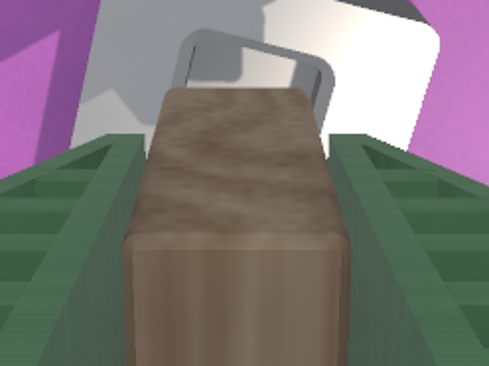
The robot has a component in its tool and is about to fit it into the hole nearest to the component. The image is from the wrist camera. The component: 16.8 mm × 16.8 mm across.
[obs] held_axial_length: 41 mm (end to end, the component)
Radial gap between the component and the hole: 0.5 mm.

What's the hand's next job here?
Tilt the component's tail end 3° left, pivoting on its tip. Turn it 14° clockwise, as seen from its tail end. Then slide it straight in.
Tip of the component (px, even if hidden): [236, 153]
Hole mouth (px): [244, 116]
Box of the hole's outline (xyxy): [165, 38, 325, 191]
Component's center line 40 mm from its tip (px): [236, 333]
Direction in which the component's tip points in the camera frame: [0.00, -0.27, 0.96]
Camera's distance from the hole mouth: 12.1 cm
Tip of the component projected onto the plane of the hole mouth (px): [241, 115]
